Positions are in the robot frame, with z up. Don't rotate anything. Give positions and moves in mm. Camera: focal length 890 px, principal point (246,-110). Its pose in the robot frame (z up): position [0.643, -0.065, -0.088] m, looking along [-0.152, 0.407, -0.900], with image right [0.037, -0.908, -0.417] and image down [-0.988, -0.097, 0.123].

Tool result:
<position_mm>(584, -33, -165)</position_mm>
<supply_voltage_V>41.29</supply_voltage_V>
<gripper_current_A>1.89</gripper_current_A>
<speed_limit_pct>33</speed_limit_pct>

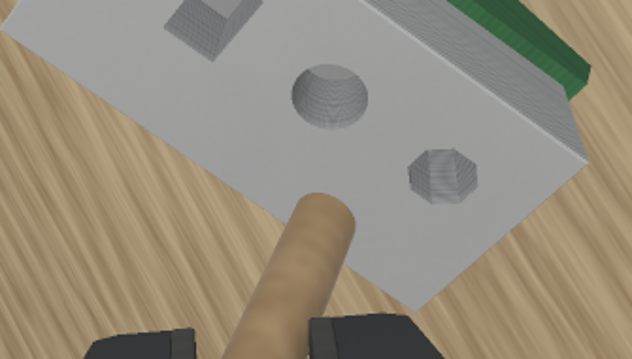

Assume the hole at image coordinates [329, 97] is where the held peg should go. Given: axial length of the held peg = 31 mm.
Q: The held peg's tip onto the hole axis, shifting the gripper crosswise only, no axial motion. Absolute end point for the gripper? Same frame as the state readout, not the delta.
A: (592, -33, -163)
